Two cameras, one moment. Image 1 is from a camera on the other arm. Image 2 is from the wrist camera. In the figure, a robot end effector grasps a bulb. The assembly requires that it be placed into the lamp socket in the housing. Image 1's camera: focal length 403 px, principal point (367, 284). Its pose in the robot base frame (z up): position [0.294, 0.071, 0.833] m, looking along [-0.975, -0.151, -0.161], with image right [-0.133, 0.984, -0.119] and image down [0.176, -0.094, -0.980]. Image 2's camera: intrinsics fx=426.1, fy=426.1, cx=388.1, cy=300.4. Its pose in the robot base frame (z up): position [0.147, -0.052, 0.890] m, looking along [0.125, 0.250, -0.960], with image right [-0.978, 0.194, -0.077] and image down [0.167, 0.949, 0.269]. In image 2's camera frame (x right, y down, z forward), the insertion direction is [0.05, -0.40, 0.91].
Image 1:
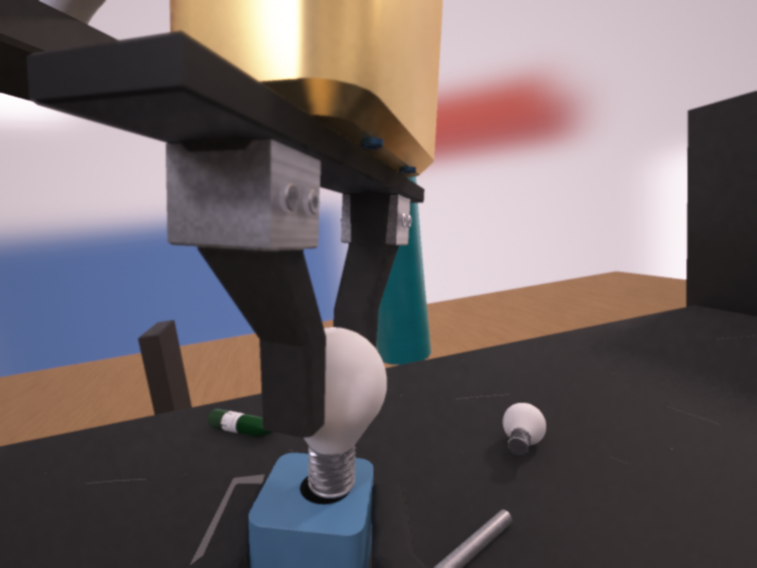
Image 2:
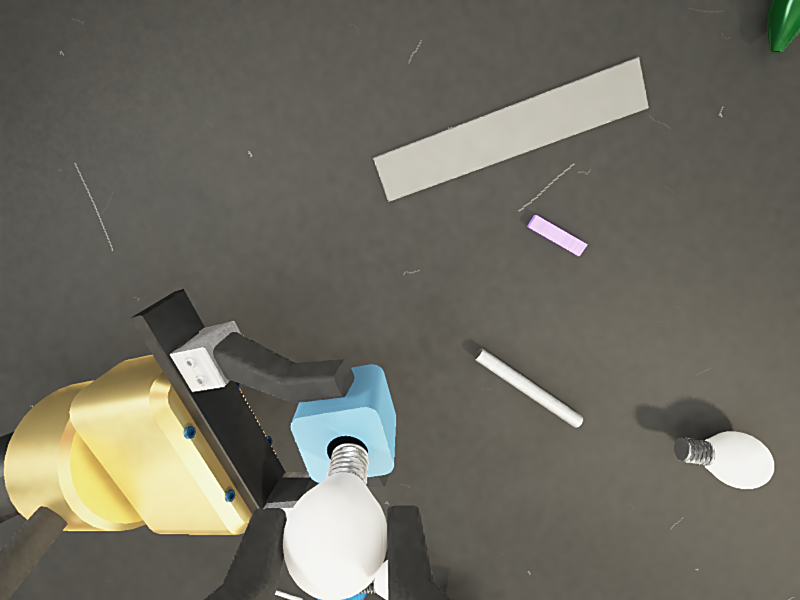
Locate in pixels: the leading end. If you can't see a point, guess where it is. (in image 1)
(331, 483)
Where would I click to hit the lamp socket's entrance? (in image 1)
(325, 486)
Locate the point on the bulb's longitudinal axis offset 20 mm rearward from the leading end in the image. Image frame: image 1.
(332, 420)
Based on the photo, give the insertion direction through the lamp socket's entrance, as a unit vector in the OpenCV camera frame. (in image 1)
[-0.02, 0.98, 0.18]
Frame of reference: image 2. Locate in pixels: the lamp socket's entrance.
(347, 452)
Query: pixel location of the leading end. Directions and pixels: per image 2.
(350, 456)
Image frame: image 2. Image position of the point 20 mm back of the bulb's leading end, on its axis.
(342, 503)
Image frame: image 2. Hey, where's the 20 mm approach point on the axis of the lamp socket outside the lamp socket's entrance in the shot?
(338, 497)
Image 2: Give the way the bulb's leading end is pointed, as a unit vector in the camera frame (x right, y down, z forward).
[0.05, -0.40, 0.91]
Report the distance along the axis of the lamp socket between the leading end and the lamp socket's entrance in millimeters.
0.7 mm
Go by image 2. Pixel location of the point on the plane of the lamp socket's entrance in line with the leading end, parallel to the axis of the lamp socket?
(350, 455)
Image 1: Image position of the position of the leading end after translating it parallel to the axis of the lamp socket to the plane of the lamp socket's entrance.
(331, 485)
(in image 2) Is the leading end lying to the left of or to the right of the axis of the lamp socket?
right
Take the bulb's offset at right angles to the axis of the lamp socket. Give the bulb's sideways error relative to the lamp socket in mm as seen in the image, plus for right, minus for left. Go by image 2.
+1.4 mm
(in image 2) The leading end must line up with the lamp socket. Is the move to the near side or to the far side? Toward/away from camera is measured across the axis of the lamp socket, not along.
near side
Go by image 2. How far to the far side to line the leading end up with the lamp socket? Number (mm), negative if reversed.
-1.3
